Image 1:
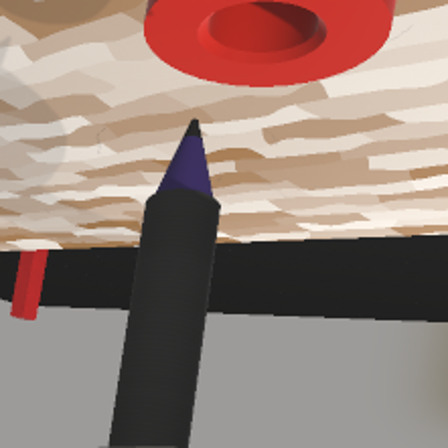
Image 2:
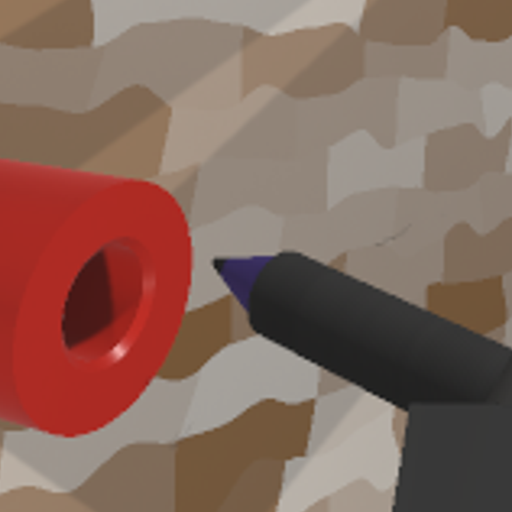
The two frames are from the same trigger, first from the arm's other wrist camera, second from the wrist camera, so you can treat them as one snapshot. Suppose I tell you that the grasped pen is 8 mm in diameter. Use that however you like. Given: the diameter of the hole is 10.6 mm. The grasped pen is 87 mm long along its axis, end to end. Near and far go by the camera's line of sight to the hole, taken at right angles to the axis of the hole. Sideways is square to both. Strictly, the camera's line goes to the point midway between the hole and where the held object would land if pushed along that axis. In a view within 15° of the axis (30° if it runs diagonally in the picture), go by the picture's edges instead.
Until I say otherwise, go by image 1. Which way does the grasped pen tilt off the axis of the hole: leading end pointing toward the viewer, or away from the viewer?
away
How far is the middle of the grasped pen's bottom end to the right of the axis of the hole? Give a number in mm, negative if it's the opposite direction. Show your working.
Leading end at (194, 120), hole at (260, 35)
Gap along the axis ≈ 6.1 mm
Pushed straight in, it lands at (204, 67)
Its miss has a component of 49.7 px to the left
Scale that way ≈ 9.76 px/mm
Offset = 49.7 / 9.76 = 5.1 mm
=> -5.1
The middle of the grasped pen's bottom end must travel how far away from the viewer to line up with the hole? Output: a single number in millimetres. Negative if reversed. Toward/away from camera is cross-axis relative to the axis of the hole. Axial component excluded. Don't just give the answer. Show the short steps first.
Image 1: leading end at (194, 120), hole at (260, 35)
Image 2: leading end at (214, 261), hole at (110, 303)
Let g be the gap along the axis, d the offset away from image 1's camera, and s the offset to the right in image 1
s ≈ -5.1 mm
In image 1 it looks 8.8 mm out along the axis: 0.89 g + 0.46 d + 0.01 s = 8.8
In image 2 it looks -5.8 mm across the axis (down is positive): -0.96 d - 0.27 s = -5.8
Solving: g = 6.1 mm, d = 7.5 mm
=> -7.5
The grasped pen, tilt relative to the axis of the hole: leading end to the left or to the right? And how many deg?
2° left
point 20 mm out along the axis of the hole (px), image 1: (225, 229)
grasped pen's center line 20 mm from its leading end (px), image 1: (170, 287)
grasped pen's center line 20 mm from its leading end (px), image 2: (341, 323)
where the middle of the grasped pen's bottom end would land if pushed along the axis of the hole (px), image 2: (173, 254)
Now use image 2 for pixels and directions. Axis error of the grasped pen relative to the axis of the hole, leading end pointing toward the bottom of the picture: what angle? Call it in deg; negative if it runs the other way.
-9
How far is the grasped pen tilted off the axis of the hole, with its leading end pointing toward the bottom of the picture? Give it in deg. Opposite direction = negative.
-9
